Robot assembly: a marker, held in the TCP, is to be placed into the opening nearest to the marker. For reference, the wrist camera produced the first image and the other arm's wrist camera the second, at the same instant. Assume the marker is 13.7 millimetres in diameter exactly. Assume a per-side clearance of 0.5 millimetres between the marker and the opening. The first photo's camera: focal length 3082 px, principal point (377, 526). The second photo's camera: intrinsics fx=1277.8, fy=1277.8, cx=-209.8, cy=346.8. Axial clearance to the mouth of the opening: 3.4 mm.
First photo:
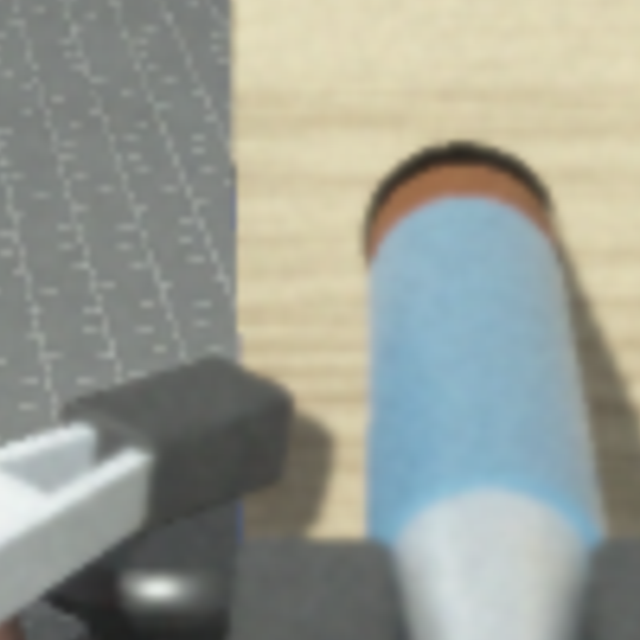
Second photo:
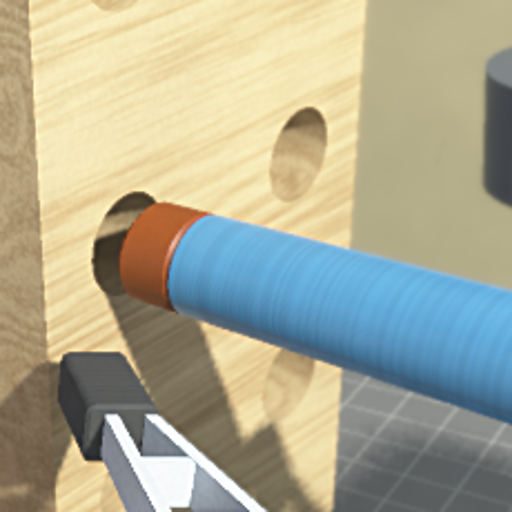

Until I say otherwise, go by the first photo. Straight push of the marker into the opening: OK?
Yes. It's lined up and straight, so slide it straight in.
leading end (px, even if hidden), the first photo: (462, 252)
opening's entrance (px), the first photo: (461, 237)
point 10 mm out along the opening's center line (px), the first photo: (464, 281)
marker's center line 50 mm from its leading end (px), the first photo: (484, 523)
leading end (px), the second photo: (147, 249)
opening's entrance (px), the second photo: (127, 244)
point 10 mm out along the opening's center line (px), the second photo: (188, 262)
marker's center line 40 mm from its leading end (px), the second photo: (437, 335)
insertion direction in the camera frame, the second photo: [-0.60, -0.30, 0.74]
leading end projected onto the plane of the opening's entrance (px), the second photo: (127, 244)
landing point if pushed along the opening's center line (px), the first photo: (461, 237)

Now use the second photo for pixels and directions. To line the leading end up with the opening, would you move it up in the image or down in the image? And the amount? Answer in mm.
0 mm
